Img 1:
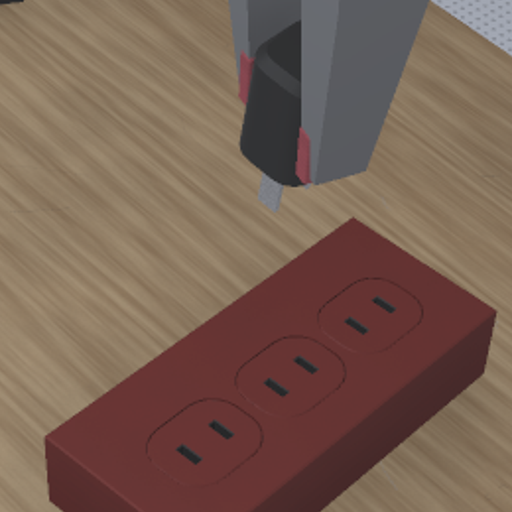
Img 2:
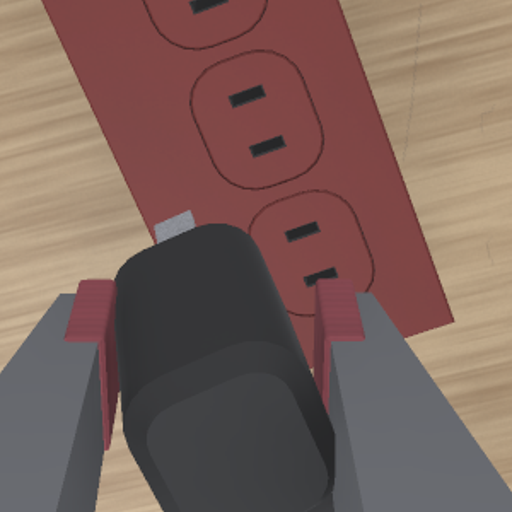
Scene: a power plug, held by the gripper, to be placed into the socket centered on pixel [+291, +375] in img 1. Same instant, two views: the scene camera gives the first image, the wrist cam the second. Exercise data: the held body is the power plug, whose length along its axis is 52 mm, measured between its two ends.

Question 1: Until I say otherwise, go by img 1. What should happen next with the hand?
Tilt the power plug's rear end 6 deg left and 7 deg farther from the camera, pivoting on its tip. Shift the power plug 6 mm right and 12 mm closer to the camera. Then guide it straight in.

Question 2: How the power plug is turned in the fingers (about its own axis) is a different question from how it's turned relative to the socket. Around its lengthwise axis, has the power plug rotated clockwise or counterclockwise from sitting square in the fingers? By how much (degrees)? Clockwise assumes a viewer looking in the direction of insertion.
22 deg counterclockwise
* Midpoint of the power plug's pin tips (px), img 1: [283, 193]
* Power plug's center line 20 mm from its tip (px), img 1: [295, 142]
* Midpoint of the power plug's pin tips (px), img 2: [188, 252]
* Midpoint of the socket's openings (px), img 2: [257, 121]
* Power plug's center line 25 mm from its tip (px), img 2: [208, 334]
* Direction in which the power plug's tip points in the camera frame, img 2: [-0.15, -0.31, 0.94]
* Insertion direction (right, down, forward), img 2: [0.00, -0.34, 0.94]
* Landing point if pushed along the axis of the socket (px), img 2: [197, 119]
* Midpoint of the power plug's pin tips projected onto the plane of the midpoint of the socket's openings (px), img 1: [272, 345]
